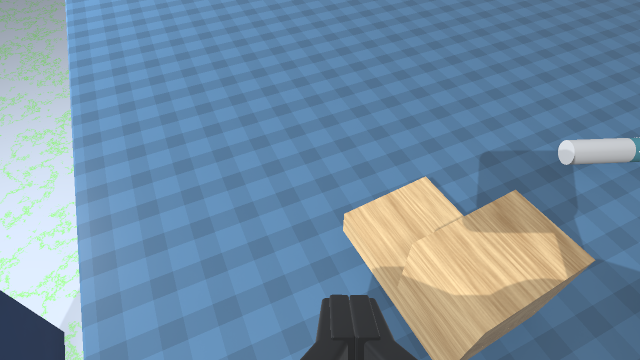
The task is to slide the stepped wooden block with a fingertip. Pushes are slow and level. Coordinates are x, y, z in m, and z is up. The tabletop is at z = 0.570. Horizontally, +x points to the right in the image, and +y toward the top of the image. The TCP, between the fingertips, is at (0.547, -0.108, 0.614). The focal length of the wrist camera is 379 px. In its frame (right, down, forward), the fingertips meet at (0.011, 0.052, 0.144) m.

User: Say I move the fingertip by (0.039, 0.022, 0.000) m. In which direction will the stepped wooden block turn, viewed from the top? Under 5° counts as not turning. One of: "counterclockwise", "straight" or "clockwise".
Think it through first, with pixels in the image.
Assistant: The push goes from (348, 317) to (439, 265).
In the image, it goes mostly right.
The center of mass is at (457, 268). Projected to the push's height, it's at (470, 246).
The push's line passes through the center of mass.
Pushing right, through the center of mass, slides it with almost no turn.
Answer: straight
